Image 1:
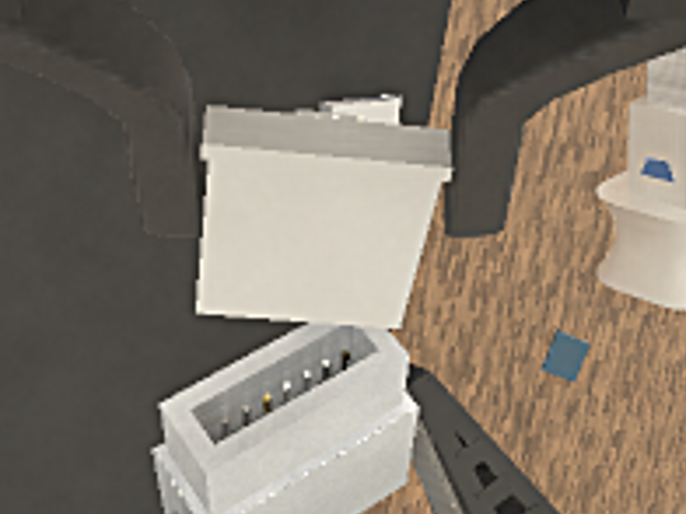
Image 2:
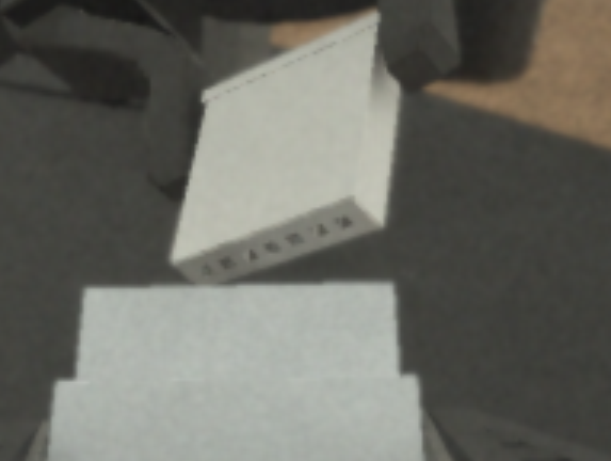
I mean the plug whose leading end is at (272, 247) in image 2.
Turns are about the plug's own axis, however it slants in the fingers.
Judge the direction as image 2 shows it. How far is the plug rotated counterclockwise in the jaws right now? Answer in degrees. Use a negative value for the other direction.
0
